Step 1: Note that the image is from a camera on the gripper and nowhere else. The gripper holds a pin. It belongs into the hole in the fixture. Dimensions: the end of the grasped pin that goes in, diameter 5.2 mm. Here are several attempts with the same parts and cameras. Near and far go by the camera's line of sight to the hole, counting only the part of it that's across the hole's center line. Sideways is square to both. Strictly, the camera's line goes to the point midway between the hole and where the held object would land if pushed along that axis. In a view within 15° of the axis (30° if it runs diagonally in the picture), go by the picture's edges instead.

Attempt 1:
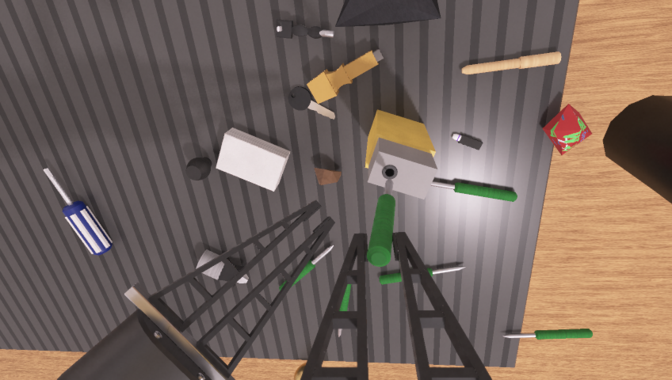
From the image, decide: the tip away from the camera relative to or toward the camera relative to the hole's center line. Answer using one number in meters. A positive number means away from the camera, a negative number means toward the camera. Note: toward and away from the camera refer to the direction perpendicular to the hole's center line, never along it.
0.0017
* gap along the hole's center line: 0.0072 m

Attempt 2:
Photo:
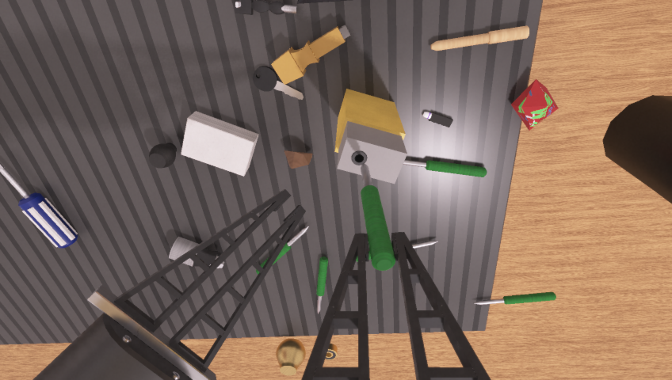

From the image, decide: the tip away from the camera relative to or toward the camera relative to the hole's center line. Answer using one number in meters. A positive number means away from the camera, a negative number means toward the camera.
0.0008
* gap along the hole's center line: 0.0056 m

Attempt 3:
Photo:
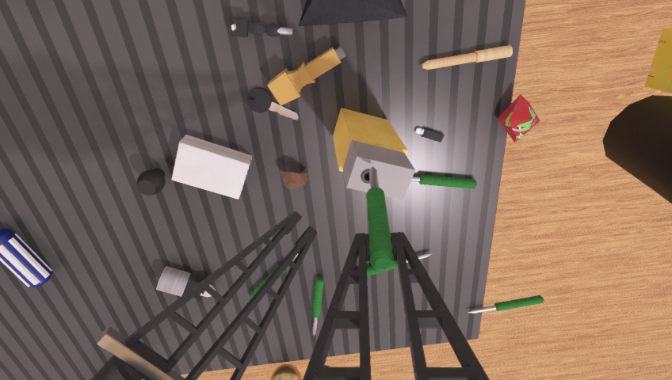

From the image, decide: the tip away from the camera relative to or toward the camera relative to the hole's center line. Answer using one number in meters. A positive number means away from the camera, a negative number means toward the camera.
-0.0068
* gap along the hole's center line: 0.0014 m

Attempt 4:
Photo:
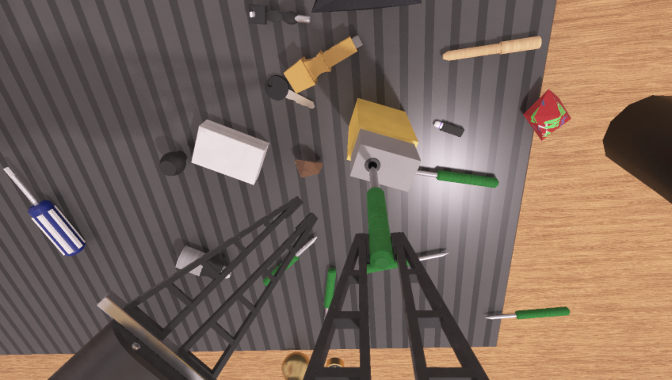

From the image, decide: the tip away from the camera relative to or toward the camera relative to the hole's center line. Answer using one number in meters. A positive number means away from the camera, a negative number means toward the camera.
0.0000
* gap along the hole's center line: 0.0016 m

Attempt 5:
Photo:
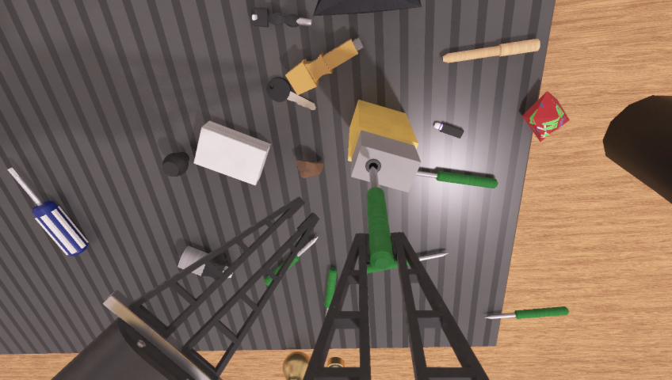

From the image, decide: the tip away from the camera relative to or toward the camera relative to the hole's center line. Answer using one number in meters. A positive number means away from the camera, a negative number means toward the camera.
-0.0022
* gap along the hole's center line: 0.0046 m

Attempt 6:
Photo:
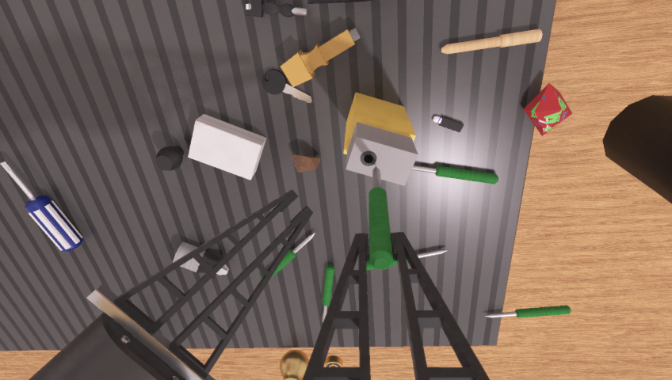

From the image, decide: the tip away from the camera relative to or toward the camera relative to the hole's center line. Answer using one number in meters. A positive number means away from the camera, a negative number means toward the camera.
0.0059
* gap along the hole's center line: 0.0002 m

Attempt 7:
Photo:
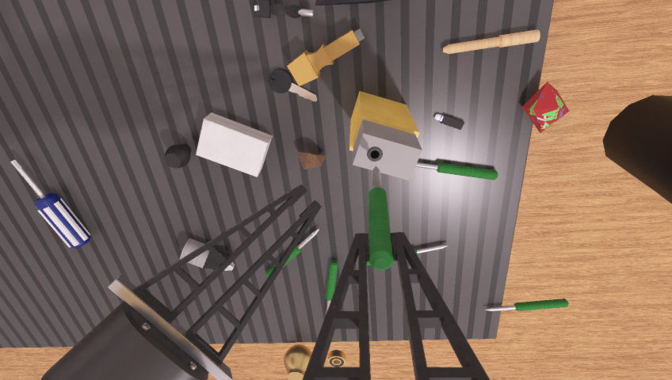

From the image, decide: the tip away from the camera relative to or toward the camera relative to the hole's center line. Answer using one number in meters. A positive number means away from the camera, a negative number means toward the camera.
0.0043
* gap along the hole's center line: 0.0106 m
